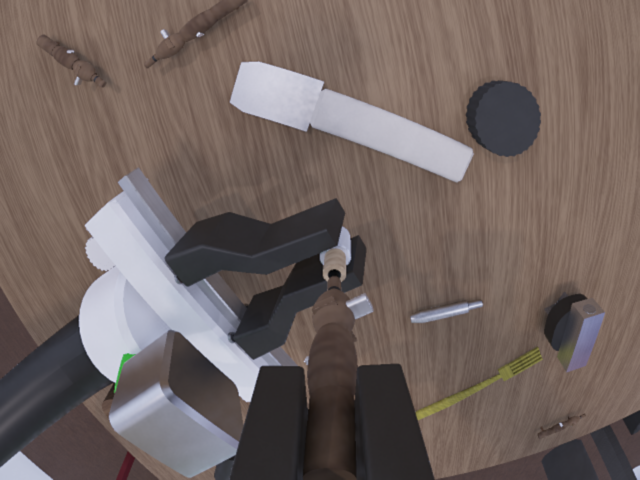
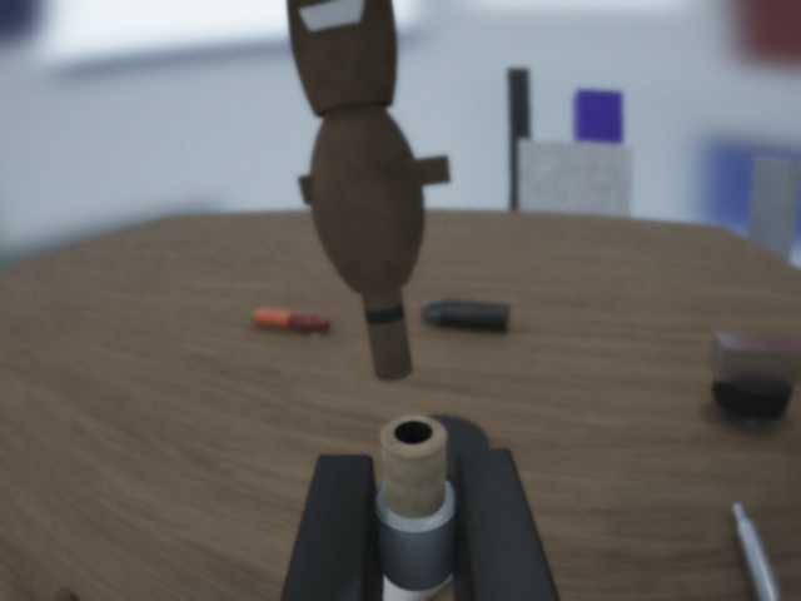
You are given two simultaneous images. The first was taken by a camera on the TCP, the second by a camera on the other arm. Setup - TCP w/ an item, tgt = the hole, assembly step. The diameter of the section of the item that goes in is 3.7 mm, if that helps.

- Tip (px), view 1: (334, 282)
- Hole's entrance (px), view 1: (334, 274)
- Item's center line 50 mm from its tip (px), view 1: (331, 427)
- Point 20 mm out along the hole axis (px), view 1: (332, 319)
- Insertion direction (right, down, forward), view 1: [0.06, -0.47, 0.88]
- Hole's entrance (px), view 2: (413, 432)
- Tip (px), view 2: (394, 372)
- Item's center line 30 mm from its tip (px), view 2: (346, 55)
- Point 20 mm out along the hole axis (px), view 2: (406, 240)
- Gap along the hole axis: 6.6 mm
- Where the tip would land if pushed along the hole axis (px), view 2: (397, 426)
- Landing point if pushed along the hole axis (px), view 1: (335, 269)
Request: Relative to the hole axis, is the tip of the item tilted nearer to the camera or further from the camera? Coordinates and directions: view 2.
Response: Nearer
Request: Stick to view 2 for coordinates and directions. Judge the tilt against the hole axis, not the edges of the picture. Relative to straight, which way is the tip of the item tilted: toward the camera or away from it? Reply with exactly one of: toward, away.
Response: toward
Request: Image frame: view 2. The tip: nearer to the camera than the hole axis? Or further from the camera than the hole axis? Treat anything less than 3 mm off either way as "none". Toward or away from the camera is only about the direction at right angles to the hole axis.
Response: none
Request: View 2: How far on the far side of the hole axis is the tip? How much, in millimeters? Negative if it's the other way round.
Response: +1.2
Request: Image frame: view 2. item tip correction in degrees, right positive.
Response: -5
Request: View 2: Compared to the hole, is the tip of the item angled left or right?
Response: Right.
